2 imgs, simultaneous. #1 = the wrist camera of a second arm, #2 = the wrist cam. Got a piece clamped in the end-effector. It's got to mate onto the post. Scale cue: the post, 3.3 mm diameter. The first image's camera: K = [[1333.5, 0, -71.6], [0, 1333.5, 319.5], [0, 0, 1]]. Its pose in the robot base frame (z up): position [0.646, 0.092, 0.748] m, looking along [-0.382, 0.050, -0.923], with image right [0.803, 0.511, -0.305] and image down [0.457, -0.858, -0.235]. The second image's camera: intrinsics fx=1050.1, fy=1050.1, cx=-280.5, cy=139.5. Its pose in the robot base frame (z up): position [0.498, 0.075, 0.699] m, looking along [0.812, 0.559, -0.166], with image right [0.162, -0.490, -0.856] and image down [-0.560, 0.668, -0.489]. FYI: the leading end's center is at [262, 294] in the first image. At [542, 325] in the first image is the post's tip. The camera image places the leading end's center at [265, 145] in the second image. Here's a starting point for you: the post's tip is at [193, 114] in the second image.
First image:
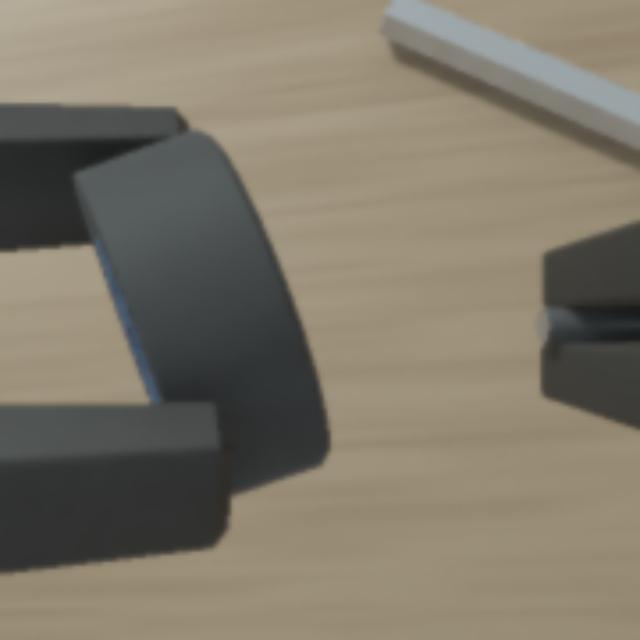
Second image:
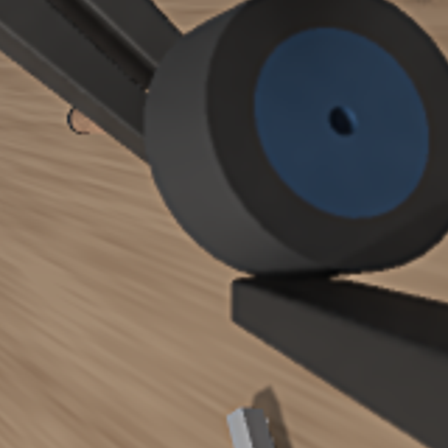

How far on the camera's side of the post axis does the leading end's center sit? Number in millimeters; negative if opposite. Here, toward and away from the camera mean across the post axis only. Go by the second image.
0.3
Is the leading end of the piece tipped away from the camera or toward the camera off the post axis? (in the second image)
Toward
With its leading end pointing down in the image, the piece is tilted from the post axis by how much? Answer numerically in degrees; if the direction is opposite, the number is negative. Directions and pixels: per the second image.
13
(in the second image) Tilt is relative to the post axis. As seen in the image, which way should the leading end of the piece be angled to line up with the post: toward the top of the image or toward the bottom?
top
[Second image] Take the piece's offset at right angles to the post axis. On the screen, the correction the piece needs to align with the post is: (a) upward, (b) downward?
(a) upward
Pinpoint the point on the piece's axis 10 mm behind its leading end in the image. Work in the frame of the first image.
[167, 328]
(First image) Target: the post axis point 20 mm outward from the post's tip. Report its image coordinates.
[329, 328]
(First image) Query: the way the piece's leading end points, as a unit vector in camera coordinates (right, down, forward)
[0.93, -0.34, -0.10]
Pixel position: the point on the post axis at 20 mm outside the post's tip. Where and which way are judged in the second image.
[248, 111]
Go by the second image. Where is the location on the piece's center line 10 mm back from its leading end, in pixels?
[320, 127]
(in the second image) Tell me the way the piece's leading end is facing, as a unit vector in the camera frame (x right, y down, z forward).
[-0.17, 0.21, 0.96]
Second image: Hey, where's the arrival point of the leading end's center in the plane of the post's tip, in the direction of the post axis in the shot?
[191, 142]
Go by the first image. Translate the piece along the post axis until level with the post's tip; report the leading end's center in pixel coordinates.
[530, 290]
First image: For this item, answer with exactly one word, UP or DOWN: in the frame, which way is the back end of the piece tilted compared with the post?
DOWN
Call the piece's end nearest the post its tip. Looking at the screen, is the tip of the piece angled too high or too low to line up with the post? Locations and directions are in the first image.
Too high
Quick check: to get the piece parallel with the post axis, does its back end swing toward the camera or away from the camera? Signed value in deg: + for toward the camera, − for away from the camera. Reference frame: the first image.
1
